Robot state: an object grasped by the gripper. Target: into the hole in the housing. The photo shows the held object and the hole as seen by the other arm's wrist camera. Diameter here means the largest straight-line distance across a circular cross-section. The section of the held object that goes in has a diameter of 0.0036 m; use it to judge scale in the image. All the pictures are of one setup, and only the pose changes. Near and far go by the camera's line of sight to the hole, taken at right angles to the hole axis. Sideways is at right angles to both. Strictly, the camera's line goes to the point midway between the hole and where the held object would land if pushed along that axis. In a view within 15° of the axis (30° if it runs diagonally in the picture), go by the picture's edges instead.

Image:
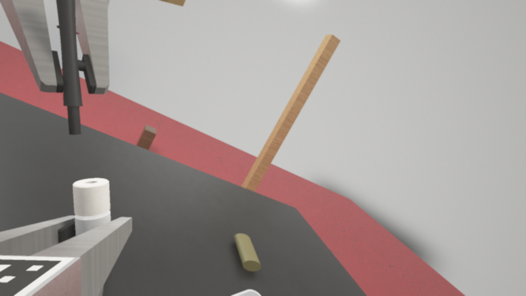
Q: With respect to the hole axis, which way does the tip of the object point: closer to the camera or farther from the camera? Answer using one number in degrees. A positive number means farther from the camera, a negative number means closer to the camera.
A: -2
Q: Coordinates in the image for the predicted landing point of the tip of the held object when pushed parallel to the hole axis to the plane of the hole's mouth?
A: [78, 182]
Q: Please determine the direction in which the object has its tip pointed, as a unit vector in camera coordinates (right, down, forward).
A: [-0.01, 0.99, 0.13]
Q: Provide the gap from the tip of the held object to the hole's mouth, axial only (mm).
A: 17.1

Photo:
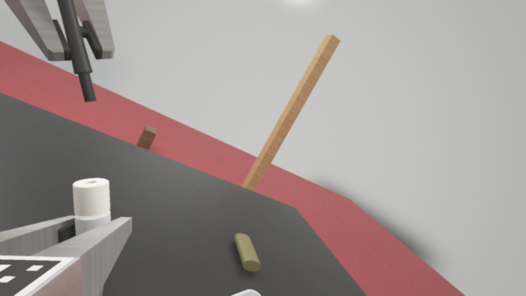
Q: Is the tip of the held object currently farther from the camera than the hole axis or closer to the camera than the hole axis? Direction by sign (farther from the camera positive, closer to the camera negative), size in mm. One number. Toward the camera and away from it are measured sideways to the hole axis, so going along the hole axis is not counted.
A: 0.2
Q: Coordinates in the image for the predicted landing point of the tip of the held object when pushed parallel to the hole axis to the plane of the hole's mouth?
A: [95, 181]
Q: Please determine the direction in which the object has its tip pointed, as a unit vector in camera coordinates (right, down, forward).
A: [0.14, 0.97, 0.20]
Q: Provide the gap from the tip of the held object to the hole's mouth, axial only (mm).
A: 28.5

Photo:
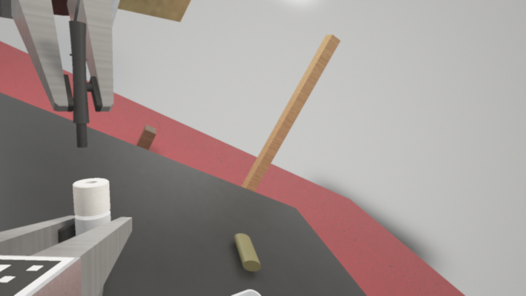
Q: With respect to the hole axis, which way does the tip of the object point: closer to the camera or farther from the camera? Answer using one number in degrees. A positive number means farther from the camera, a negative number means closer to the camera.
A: 0
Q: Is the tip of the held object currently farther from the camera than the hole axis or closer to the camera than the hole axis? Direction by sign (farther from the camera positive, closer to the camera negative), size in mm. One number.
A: 17.7
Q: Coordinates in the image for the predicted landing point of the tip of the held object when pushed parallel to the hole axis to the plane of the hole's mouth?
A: [83, 171]
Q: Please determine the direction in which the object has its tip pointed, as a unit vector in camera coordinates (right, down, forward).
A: [-0.05, 0.99, 0.14]
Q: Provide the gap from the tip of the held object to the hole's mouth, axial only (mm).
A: 10.1

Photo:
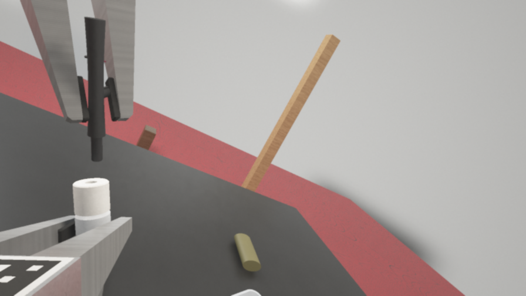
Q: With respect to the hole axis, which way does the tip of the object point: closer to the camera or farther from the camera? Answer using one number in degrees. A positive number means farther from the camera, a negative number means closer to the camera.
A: 16
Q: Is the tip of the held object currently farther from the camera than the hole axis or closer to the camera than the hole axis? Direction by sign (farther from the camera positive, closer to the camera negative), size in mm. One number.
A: 0.5
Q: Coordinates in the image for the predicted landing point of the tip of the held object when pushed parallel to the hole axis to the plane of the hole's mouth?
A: [98, 181]
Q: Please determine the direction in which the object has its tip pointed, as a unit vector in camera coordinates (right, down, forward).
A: [-0.20, 0.91, 0.37]
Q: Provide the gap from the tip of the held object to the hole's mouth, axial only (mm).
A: 7.9

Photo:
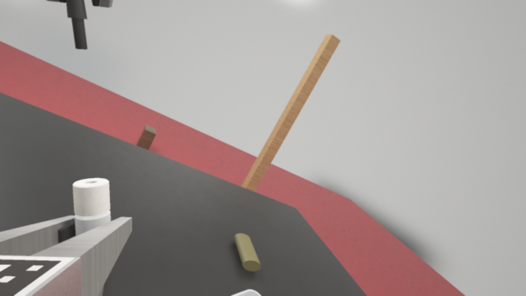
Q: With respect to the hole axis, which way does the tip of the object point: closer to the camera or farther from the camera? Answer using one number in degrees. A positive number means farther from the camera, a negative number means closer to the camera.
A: 11
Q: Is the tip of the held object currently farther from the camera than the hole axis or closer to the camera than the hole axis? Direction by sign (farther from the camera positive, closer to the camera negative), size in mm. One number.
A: 3.2
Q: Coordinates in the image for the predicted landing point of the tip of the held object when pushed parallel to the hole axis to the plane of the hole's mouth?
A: [88, 180]
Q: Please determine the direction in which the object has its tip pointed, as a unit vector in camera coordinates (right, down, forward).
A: [-0.07, 0.93, 0.35]
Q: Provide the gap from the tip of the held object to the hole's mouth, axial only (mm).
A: 46.1

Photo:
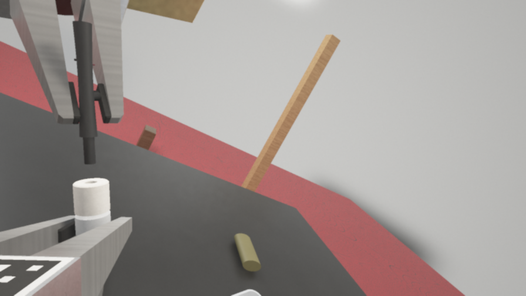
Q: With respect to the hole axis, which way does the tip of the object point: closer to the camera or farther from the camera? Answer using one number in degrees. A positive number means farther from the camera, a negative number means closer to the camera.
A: 0
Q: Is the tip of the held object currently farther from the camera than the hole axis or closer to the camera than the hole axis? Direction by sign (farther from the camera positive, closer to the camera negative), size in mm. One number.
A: 0.0
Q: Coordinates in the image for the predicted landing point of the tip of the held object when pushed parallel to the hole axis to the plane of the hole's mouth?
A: [91, 182]
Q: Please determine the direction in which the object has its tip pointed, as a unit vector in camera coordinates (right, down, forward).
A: [-0.04, 0.99, 0.15]
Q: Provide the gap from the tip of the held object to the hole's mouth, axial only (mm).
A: 6.8
